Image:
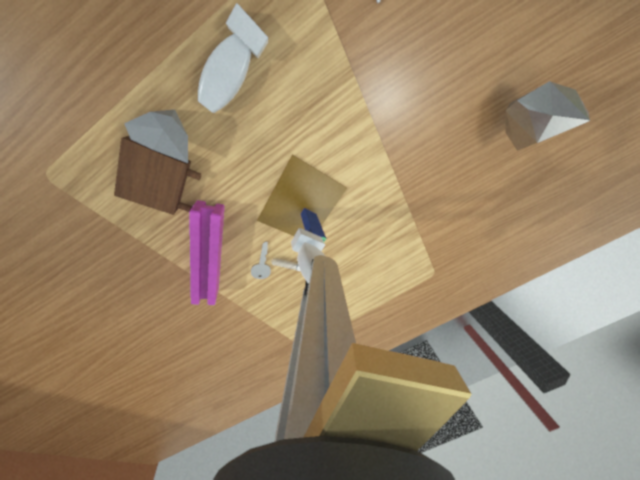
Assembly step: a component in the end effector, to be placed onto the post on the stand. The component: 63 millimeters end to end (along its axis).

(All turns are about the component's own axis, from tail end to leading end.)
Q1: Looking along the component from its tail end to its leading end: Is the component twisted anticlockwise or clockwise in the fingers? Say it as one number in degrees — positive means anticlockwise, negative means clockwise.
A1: -14

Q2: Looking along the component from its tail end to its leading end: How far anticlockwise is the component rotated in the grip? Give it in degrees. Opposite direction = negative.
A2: -14
